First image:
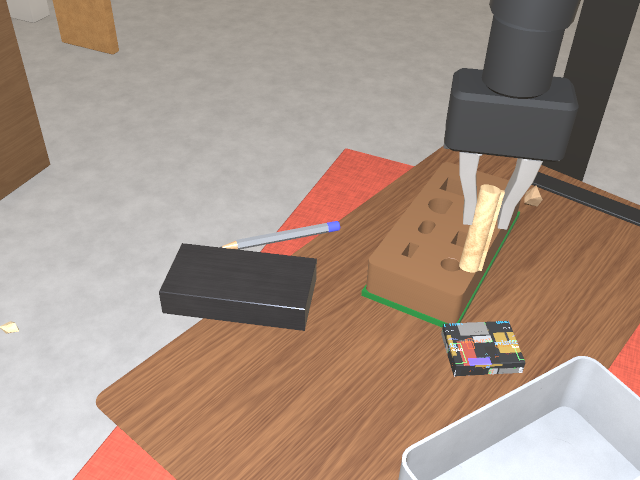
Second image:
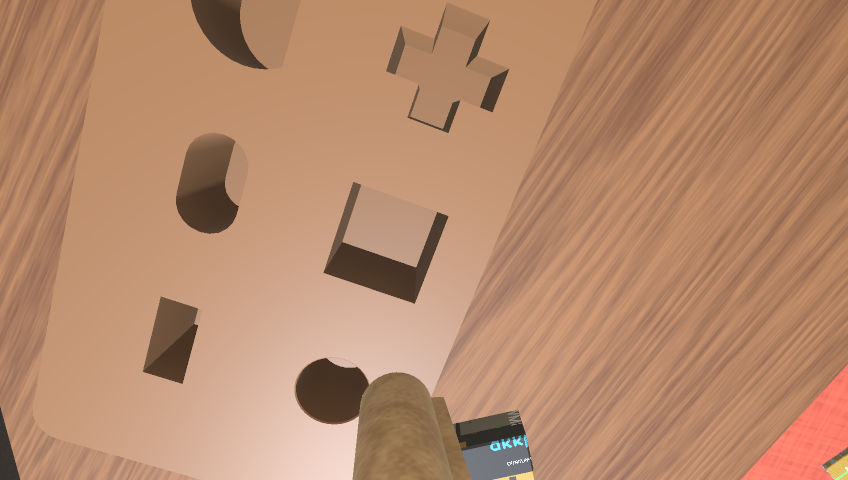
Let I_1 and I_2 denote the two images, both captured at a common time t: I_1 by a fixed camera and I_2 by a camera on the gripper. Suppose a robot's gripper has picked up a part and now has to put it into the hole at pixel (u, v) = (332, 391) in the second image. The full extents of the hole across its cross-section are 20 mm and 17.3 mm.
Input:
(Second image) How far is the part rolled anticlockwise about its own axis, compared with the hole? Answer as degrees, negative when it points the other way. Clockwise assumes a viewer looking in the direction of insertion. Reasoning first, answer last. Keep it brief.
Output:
Across its tip, its midline runs from [354, 409] to [437, 406]
Matched to the hole, that would run from [356, 395] to [435, 419]
So it's rolled about 19° anticlockwise
Final answer: 19

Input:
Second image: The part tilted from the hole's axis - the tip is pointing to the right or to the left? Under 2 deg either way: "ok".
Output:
Left

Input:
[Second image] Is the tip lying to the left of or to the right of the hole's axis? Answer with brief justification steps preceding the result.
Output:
Tip at [396, 407], hole at [332, 391]
Gap along the axis ≈ 2.0 mm
Pushed straight in, it lands at [396, 402]
Its miss has a component of 65.1 px to the right
Scale that way ≈ 4.25 px/mm
Offset = 65.1 / 4.25 = 15.3 mm
Final answer: Right

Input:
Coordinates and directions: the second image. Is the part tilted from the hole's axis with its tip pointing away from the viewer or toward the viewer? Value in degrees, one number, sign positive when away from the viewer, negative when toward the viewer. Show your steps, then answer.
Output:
If it were straight, the part would be seen about 34° from end-on
It's seen about 23° from end-on
Its rear end leans 34 - 23 = 11° toward the viewer, so its tip points away from the viewer
Final answer: 11
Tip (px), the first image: [468, 267]
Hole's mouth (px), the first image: [450, 264]
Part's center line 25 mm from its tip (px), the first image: [475, 242]
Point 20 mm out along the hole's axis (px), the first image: [454, 246]
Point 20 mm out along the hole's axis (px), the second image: [314, 449]
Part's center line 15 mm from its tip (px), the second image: [398, 438]
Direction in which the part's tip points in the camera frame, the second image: [-0.10, -0.06, 0.99]
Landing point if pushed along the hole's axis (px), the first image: [468, 268]
